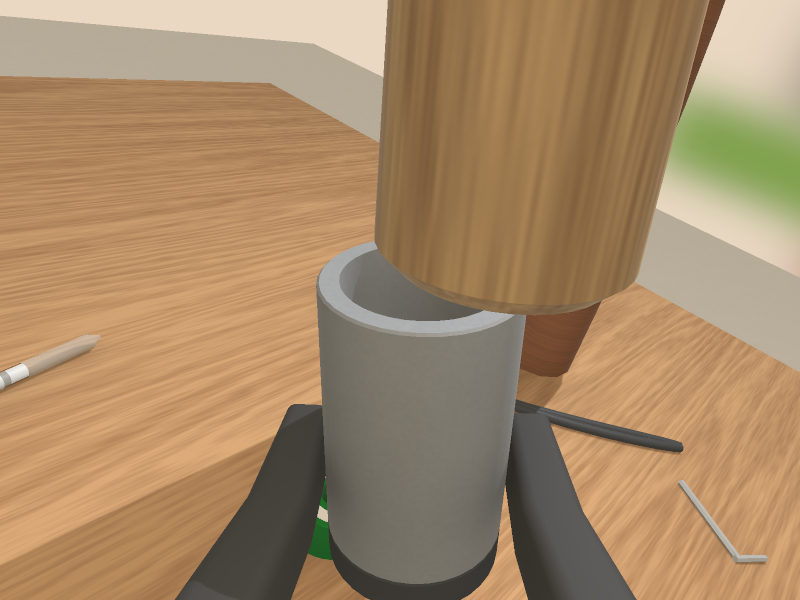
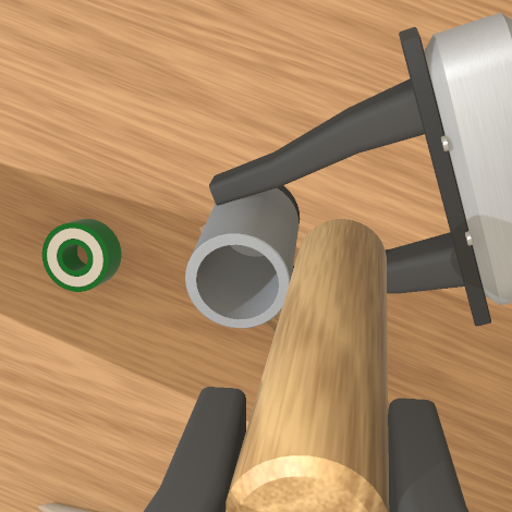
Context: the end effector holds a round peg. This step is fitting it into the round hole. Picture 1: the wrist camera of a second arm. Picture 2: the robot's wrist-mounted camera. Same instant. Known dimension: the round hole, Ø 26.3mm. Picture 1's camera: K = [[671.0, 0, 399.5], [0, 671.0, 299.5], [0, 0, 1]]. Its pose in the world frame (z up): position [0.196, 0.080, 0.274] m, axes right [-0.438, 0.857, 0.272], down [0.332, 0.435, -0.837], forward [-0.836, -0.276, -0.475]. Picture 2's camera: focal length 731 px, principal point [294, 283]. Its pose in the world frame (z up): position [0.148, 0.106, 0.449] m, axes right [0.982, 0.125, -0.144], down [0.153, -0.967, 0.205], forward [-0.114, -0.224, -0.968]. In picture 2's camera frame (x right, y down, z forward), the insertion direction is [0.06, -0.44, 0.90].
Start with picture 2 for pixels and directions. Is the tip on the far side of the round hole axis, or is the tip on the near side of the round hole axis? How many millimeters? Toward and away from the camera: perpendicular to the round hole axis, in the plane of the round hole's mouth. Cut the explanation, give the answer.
23.5 mm to the near side
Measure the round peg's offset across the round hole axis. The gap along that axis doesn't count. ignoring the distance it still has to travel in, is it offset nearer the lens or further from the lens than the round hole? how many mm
nearer the lens, 23.5 mm
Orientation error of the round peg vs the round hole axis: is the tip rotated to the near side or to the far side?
far side
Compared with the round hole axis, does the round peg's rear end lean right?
no
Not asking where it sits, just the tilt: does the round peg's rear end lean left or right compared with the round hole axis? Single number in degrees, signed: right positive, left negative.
-3
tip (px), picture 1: [501, 263]
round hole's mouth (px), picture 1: [422, 278]
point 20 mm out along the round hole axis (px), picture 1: [426, 154]
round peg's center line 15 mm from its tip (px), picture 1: [526, 101]
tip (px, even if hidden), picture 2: [342, 258]
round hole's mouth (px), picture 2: [237, 283]
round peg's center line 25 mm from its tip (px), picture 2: [337, 296]
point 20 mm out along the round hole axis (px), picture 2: [228, 313]
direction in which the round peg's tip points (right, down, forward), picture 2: [0.11, -0.40, 0.91]
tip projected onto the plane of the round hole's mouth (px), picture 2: [342, 230]
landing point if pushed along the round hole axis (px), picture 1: [484, 434]
